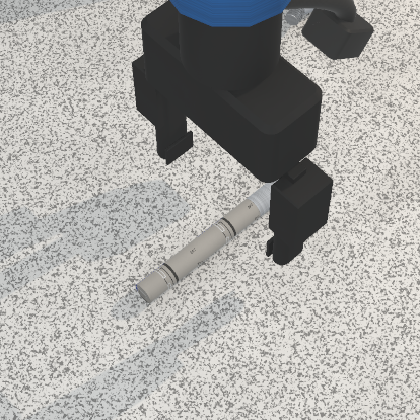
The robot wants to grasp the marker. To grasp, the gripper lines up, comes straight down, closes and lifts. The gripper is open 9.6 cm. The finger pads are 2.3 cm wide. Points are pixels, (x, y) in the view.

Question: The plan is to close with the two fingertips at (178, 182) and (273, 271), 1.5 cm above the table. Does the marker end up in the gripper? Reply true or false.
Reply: false
